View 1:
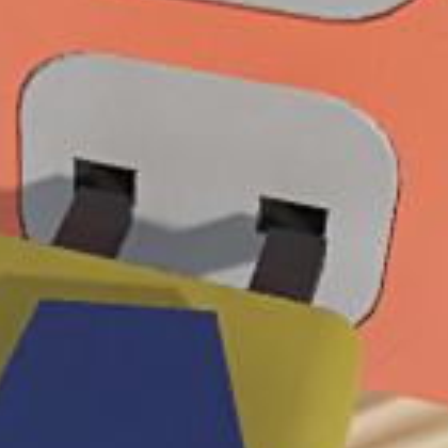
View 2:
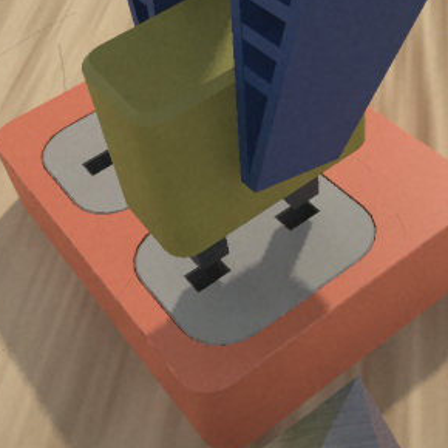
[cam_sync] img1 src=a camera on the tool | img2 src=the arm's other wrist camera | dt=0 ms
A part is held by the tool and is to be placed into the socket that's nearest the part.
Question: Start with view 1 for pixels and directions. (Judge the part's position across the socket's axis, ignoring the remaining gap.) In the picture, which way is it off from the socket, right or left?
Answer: right

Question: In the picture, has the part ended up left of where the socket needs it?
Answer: No

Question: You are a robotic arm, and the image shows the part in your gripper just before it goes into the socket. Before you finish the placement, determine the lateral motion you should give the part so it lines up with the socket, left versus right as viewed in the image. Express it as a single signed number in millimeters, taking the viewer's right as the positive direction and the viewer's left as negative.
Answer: -1.5 mm

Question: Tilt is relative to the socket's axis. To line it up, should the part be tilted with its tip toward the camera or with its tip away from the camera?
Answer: Tilt it 6° with its tip away from the camera.
